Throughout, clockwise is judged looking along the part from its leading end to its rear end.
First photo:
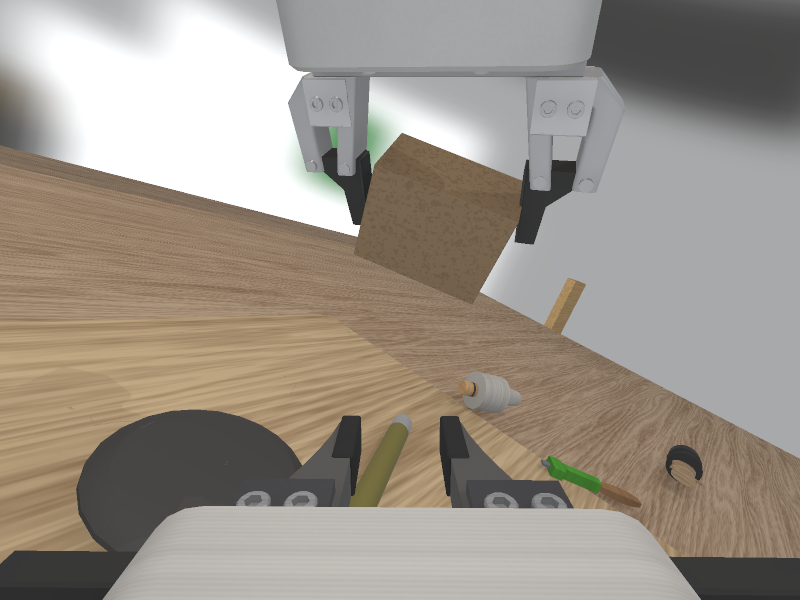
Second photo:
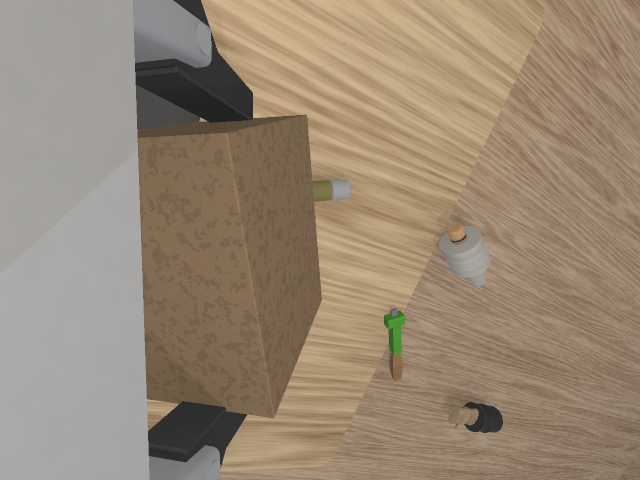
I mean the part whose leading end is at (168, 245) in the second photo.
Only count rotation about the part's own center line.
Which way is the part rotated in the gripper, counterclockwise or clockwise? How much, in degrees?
clockwise, 19.0 degrees
